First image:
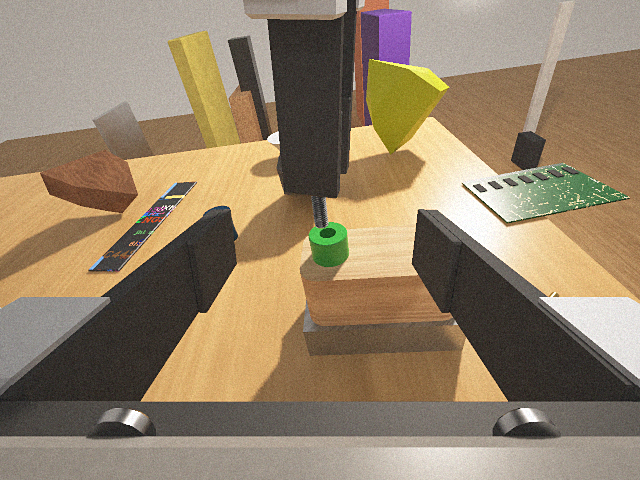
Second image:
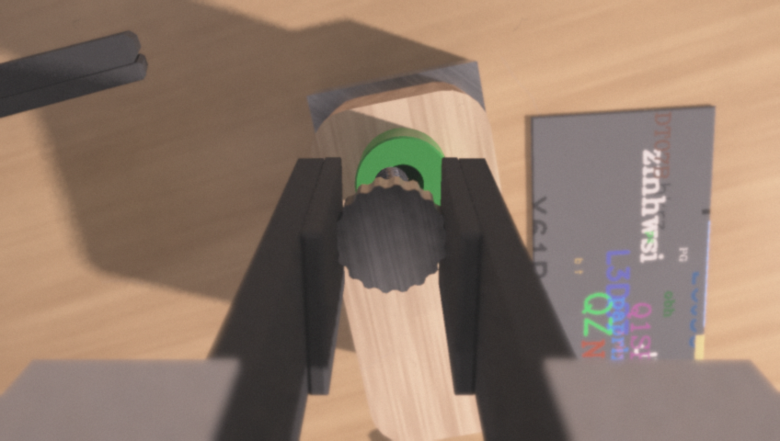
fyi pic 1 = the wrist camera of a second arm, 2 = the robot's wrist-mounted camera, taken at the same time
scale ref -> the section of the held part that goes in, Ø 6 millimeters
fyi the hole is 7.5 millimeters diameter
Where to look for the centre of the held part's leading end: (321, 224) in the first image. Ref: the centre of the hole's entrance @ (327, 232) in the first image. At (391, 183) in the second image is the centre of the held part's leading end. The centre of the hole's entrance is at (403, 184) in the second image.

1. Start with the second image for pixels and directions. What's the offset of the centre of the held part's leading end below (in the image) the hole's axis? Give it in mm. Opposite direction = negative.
-1.5

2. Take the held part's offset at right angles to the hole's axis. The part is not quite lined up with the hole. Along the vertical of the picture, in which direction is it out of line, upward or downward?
Upward

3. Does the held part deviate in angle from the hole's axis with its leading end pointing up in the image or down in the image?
up

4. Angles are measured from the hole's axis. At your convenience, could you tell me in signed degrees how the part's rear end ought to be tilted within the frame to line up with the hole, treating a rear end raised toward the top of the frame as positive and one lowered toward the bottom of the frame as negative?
+2°

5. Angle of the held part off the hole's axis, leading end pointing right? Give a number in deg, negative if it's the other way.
-1

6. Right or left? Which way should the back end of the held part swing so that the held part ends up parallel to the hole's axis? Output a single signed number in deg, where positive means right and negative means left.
-1

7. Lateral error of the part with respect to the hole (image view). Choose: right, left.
Left

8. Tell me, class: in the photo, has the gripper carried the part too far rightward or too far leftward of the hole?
It has carried it too far leftward.

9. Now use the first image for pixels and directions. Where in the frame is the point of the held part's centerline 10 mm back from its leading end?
(319, 205)

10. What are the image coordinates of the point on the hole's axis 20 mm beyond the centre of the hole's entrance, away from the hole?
(322, 194)

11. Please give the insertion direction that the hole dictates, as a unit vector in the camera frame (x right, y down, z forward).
[0.12, 0.78, 0.61]

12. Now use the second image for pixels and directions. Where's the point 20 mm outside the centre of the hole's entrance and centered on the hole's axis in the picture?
(403, 210)

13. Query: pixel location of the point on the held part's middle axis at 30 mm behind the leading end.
(391, 233)

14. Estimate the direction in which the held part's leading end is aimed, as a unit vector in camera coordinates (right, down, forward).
[0.00, -0.27, 0.96]

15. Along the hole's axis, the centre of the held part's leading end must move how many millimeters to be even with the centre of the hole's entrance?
5.9 mm

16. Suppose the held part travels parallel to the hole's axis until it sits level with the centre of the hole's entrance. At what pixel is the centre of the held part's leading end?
(391, 176)

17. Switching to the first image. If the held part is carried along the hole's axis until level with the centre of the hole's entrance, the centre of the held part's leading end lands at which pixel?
(323, 235)
